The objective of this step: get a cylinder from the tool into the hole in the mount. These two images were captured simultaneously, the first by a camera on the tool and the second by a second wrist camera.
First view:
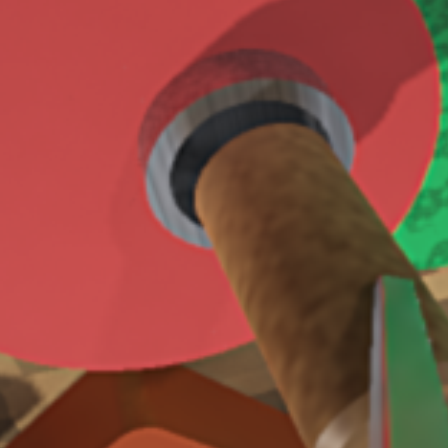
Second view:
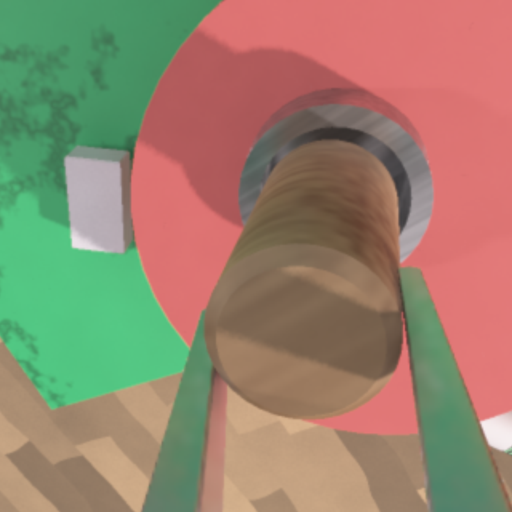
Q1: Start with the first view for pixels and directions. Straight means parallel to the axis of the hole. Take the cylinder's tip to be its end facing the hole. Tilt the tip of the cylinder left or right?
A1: Right
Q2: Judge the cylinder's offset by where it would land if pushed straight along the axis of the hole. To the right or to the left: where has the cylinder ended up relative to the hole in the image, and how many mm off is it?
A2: To the right, 1 mm
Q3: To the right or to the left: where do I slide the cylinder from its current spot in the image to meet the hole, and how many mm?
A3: To the left, 1 mm
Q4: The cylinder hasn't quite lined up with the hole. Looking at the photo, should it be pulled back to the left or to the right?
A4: It should be pulled back to the left.
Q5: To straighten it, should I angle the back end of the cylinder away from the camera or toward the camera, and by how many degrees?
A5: Toward the camera, 2 degrees
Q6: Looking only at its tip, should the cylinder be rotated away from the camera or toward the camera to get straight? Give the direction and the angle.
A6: Away from the camera, 2°
